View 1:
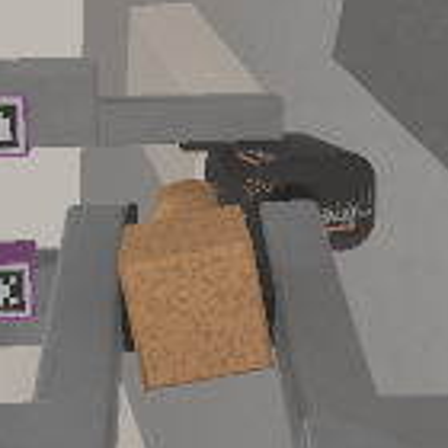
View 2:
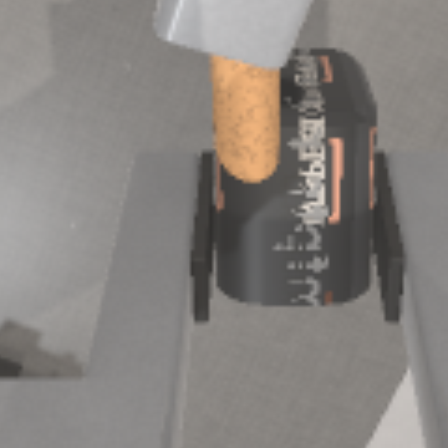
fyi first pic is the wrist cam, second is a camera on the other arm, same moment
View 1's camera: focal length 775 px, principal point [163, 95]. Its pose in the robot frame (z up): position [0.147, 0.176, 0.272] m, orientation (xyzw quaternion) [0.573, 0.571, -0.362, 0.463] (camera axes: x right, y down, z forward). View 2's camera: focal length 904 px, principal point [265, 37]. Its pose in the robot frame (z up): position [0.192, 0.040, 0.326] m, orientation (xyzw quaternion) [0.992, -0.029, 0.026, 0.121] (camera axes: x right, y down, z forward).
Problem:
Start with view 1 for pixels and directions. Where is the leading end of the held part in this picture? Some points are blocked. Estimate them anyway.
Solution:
[184, 195]
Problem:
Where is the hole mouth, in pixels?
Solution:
[293, 201]
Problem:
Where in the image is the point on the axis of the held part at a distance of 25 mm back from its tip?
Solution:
[188, 225]
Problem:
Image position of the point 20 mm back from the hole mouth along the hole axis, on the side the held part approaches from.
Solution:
[330, 223]
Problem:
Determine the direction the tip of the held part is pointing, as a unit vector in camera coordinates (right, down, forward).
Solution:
[0.00, -0.14, 0.99]
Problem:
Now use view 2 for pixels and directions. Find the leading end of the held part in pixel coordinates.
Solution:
[246, 150]
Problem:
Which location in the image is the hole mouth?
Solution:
[279, 88]
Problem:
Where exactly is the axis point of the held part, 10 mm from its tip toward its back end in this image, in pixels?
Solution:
[245, 90]
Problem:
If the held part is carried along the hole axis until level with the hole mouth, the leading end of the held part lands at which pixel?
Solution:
[246, 163]
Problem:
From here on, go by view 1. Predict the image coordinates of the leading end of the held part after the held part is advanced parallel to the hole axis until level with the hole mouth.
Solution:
[182, 193]
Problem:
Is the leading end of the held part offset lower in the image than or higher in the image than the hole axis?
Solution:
higher
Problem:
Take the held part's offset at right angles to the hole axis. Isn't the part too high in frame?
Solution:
Yes
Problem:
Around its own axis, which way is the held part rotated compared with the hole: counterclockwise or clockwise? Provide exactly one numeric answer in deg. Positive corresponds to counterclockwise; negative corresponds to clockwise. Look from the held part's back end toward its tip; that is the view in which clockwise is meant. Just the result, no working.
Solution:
10
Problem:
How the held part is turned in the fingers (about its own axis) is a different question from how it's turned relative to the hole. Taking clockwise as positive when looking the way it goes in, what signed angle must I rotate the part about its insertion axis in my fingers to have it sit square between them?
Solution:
10°
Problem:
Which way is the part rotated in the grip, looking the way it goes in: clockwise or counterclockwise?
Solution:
counterclockwise
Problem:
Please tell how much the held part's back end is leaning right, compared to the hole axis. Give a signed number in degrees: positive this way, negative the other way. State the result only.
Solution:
-17
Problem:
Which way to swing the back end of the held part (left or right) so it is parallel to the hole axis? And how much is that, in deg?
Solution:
17 degrees right
